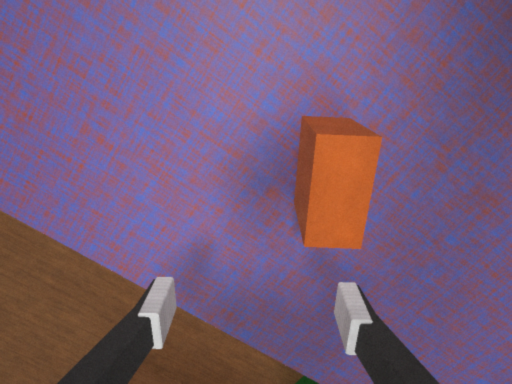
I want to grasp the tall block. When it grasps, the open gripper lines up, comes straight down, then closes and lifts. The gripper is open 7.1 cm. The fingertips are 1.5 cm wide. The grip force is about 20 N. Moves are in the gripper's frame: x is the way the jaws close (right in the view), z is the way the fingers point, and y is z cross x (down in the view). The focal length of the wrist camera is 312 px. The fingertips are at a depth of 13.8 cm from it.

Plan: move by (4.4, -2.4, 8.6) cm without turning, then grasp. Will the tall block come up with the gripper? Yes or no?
Yes

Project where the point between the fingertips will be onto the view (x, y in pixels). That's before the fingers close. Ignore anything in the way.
(325, 181)

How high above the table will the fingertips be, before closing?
2.1 cm
